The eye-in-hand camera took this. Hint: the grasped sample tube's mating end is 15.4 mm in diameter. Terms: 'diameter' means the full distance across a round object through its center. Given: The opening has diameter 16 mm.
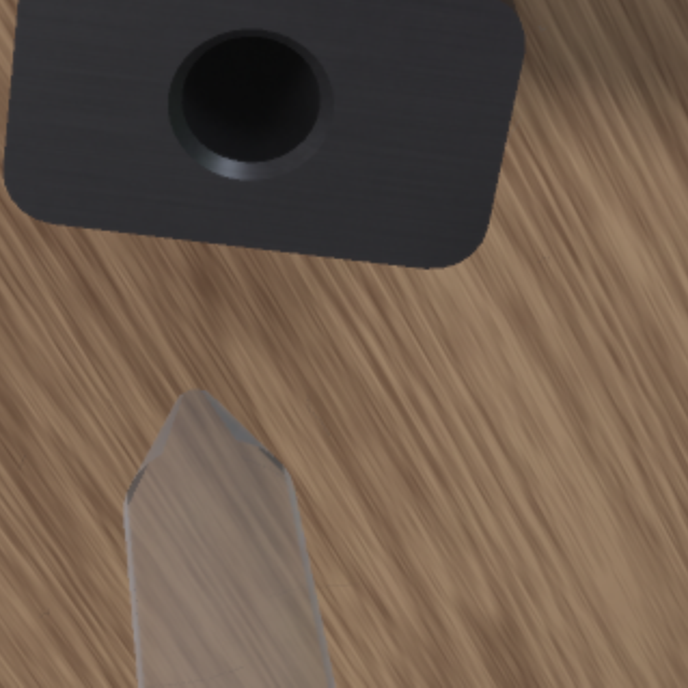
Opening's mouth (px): (250, 105)
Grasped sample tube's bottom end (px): (195, 405)
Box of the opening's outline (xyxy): [181, 41, 320, 168]
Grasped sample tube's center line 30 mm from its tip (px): (230, 645)
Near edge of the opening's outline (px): (253, 41)
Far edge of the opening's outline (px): (248, 168)
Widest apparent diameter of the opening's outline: 140 px
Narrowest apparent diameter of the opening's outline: 126 px
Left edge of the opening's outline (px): (181, 103)
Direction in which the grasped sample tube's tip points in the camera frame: [-0.13, -0.47, 0.87]
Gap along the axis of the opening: 42 mm
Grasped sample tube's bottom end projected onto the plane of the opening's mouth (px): (207, 201)
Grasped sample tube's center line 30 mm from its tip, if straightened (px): (181, 618)
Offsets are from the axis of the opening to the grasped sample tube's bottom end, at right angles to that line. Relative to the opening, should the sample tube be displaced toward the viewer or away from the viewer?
Toward the viewer
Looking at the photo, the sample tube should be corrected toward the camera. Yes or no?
Yes
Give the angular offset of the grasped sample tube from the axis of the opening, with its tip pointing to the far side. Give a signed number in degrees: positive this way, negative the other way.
-5
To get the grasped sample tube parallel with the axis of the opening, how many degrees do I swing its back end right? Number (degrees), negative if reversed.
-8
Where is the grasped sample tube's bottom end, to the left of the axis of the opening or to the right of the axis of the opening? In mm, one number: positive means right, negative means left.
-5
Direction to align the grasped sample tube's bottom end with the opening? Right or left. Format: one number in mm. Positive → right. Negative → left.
5
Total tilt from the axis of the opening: 9°
